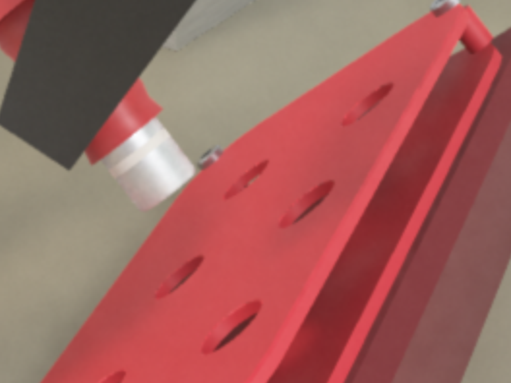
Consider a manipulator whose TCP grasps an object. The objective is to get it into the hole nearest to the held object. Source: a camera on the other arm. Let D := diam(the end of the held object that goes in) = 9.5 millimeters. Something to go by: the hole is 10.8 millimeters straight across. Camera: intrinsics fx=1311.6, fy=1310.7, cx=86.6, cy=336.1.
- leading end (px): (168, 191)
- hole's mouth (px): (230, 326)
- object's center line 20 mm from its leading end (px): (78, 74)
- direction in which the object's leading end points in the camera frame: [0.62, 0.77, 0.15]
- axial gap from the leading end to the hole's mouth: 19.3 mm
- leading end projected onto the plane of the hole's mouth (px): (258, 293)
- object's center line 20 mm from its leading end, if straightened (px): (71, 80)
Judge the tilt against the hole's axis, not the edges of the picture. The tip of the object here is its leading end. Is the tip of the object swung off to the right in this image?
No.
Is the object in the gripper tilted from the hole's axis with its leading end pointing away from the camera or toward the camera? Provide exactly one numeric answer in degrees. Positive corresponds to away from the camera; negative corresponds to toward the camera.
-4
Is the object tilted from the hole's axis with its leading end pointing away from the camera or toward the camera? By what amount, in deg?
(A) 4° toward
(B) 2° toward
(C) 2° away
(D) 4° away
A
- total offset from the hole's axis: 6.8 mm
